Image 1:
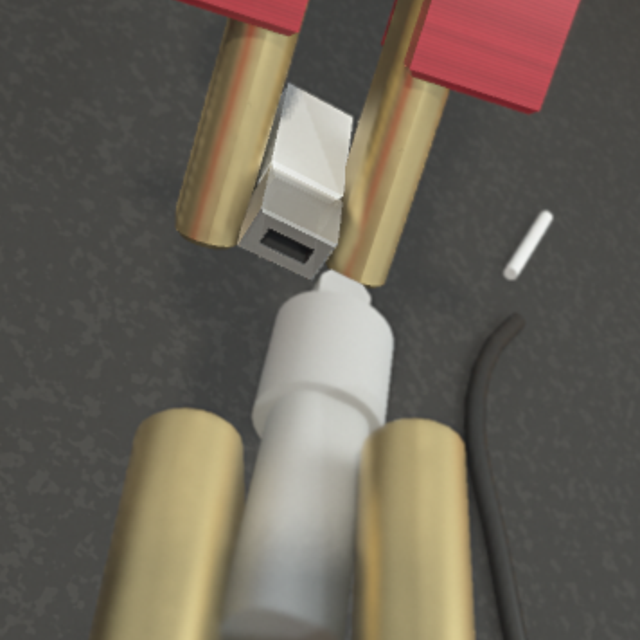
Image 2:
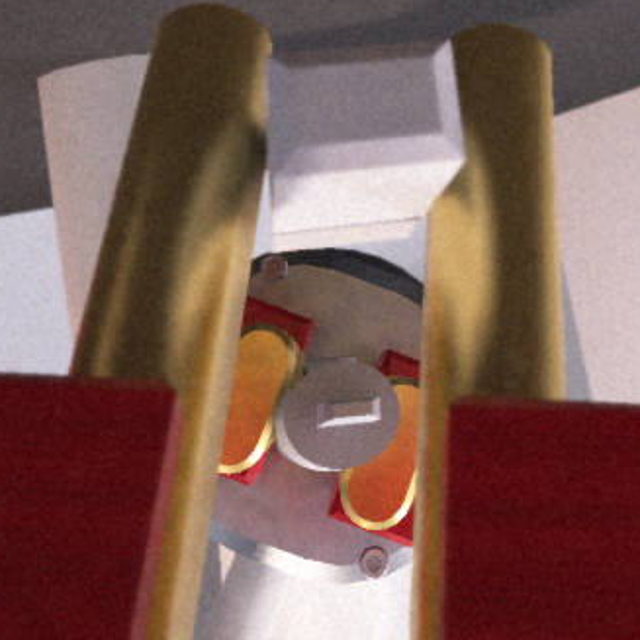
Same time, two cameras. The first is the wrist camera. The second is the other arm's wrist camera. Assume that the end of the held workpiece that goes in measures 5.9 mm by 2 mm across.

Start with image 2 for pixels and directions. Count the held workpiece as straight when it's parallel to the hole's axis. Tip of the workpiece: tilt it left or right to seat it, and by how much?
Left by 3°
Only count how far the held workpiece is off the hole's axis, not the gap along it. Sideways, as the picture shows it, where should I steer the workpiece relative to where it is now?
Further left
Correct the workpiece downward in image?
No
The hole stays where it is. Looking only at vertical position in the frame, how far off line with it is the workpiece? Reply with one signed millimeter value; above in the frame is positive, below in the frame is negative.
-16.6 mm
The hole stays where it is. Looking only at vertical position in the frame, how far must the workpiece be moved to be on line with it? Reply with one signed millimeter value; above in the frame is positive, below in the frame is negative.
+16.6 mm
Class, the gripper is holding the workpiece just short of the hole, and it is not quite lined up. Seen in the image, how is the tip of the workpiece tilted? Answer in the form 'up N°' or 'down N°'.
up 2°
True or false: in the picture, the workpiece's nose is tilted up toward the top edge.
True
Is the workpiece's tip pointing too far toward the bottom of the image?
No
